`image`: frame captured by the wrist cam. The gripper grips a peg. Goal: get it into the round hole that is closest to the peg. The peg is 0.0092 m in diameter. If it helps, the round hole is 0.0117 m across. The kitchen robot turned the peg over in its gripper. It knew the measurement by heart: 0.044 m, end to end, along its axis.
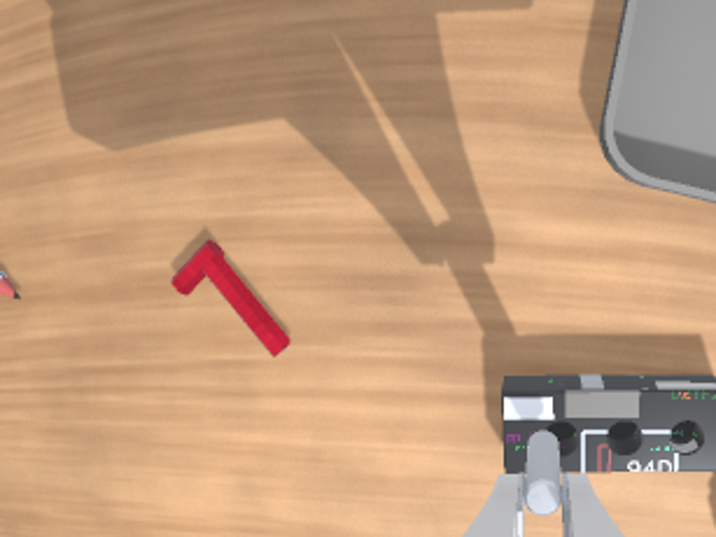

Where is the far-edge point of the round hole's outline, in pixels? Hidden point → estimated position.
(561, 456)

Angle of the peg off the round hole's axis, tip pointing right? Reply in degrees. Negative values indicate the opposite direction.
0

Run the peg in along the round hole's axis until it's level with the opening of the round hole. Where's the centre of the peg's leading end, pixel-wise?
(543, 433)

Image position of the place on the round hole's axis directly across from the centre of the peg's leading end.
(561, 451)

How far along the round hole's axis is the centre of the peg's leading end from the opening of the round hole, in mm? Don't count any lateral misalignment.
10.2 mm

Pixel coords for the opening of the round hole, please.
(560, 439)

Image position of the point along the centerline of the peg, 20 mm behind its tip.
(543, 466)

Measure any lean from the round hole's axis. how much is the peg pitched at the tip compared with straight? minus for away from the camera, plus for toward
-4°

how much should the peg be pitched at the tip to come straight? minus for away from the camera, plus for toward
+4°

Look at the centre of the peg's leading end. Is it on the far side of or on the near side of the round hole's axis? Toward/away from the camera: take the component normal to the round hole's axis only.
near side

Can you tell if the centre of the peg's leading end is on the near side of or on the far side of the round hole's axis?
near side

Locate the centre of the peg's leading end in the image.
(543, 444)
